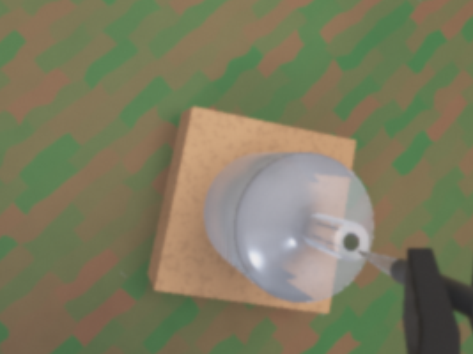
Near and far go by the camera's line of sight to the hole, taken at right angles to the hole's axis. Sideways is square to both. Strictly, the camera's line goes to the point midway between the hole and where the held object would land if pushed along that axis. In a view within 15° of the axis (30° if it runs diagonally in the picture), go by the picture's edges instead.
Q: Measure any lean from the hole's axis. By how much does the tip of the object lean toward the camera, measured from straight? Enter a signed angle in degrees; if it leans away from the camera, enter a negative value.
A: -3°
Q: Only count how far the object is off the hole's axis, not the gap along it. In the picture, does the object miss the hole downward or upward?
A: It misses downward in the picture.
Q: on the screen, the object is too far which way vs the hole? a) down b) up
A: a
